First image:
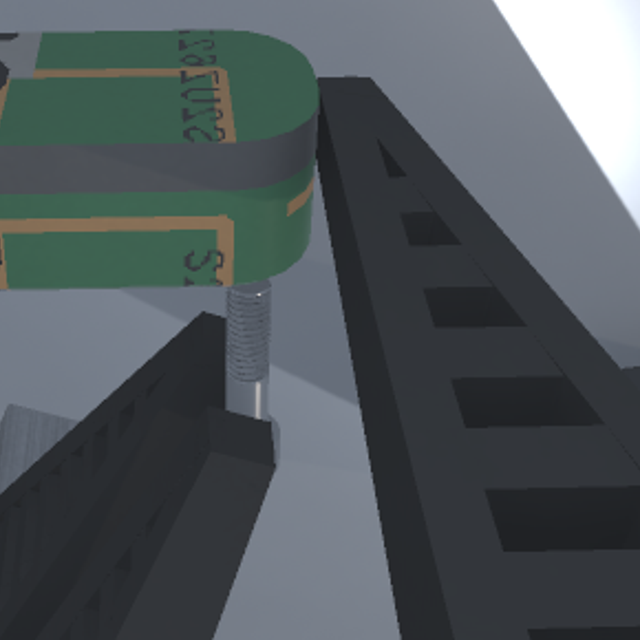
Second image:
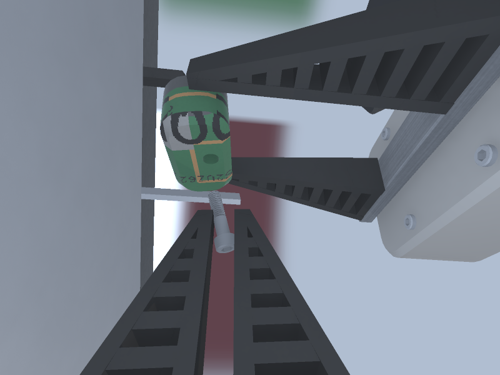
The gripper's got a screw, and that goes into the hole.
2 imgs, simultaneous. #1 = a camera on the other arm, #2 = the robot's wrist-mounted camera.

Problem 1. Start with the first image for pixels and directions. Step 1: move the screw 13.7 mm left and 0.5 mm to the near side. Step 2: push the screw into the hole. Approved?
Not yet. Tilt the screw's tail end 10 degrees to the far side, pivoting on its tip. Then make that move, and guide it straight in.
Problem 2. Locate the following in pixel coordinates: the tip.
[248, 282]
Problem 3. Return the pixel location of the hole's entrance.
[92, 259]
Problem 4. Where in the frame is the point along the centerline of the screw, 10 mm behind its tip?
[247, 379]
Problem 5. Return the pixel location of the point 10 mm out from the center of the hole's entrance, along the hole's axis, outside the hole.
[96, 346]
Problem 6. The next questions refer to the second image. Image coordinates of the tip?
[213, 193]
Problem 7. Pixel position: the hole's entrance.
[210, 159]
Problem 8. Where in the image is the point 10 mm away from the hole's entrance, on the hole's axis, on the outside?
[211, 188]
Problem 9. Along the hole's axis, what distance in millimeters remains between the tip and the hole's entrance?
3.1 mm
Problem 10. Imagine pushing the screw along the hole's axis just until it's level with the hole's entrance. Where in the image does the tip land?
[213, 185]
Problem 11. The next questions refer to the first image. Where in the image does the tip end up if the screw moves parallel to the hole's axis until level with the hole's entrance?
[249, 254]
